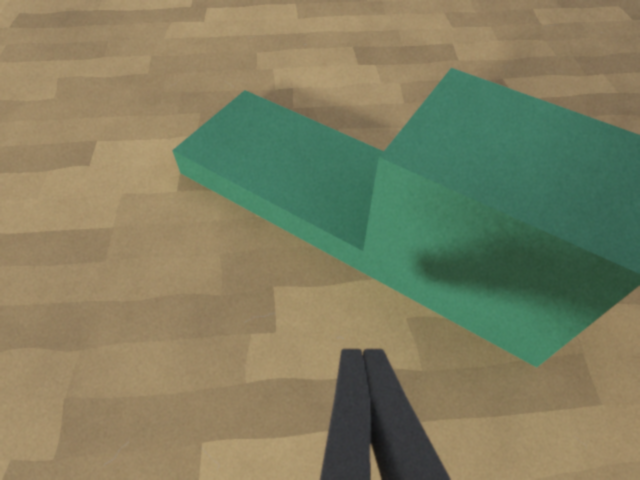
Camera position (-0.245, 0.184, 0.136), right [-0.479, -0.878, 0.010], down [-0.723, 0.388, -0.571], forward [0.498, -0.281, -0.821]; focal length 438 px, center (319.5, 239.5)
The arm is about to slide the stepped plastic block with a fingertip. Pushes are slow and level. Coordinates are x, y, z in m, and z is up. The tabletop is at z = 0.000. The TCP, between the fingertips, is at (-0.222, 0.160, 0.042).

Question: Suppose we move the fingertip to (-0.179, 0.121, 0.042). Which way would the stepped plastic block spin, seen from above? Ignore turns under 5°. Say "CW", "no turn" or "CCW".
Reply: CW

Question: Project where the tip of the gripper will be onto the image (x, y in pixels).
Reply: (398, 176)

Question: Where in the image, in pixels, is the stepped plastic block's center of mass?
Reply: (437, 205)
